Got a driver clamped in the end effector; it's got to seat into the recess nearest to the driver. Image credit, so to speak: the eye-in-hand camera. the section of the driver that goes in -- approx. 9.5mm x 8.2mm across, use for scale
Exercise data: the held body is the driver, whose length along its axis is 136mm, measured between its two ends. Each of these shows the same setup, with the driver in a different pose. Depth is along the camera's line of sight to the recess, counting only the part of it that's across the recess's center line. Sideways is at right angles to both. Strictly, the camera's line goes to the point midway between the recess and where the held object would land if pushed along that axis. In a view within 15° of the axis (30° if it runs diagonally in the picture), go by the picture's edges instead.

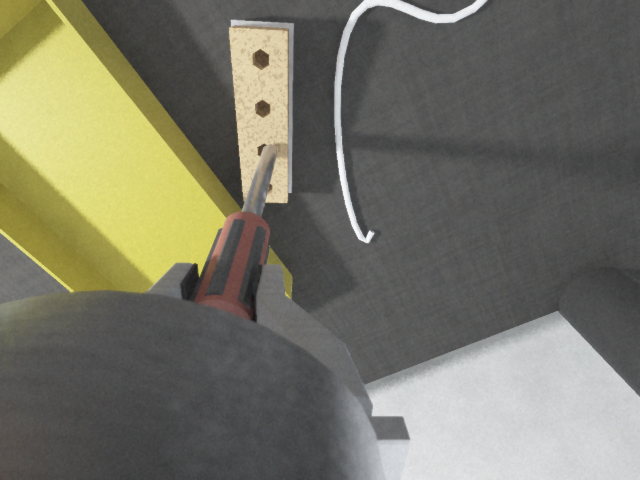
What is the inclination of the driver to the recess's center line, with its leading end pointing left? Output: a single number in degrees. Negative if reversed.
-1
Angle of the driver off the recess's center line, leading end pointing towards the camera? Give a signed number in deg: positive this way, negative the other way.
4
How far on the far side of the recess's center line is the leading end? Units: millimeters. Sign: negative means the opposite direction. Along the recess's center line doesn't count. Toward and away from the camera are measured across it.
-2
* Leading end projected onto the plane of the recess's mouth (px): (270, 149)

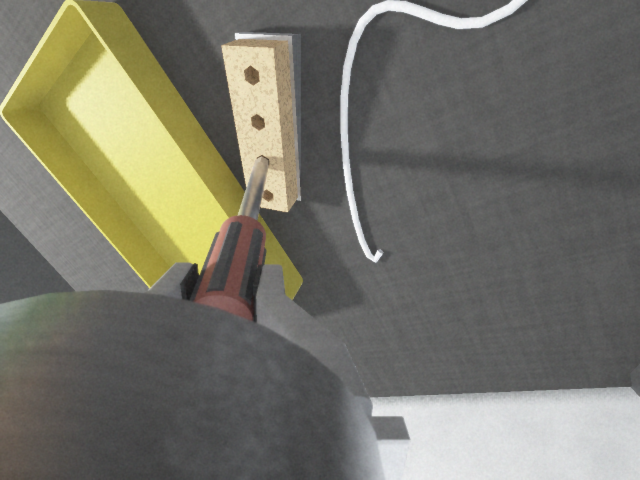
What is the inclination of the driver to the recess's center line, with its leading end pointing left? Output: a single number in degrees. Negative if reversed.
11
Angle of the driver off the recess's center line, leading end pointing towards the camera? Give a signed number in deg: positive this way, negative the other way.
-19
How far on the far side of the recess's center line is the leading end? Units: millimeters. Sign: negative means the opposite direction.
0
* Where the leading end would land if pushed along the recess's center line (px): (263, 162)

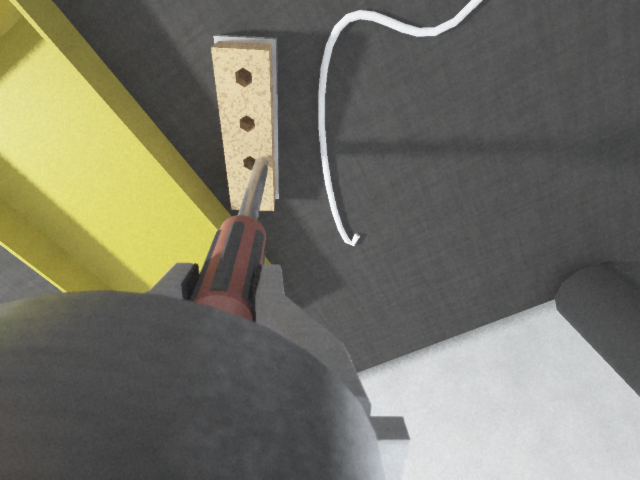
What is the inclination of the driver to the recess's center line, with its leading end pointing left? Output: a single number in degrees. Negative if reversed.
-1
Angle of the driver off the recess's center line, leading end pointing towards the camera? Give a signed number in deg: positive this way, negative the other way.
-4
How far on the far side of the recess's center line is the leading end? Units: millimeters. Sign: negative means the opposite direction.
-4
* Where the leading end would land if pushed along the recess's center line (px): (262, 161)
